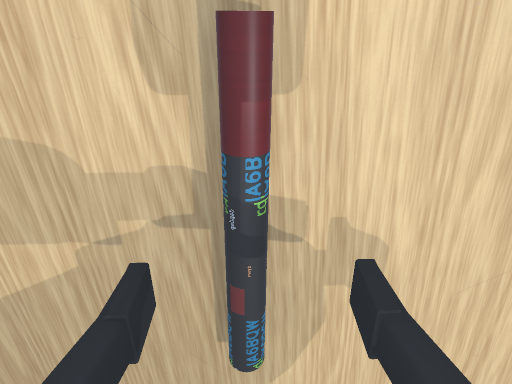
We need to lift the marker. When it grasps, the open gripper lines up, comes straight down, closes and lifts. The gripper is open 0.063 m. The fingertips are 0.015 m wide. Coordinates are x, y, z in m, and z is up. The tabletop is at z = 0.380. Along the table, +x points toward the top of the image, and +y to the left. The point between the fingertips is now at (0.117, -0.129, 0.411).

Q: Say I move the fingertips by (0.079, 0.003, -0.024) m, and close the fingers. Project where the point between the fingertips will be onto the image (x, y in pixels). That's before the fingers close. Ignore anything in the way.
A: (239, 2)

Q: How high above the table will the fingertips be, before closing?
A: 0.007 m

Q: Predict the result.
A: It's held firmly, and lifts cleanly.

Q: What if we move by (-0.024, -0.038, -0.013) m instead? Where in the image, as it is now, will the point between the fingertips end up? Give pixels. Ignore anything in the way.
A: (353, 307)

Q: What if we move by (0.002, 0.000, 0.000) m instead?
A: (252, 276)

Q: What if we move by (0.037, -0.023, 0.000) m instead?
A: (337, 174)

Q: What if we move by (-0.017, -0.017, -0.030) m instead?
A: (292, 263)

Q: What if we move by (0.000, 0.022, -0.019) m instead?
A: (192, 247)
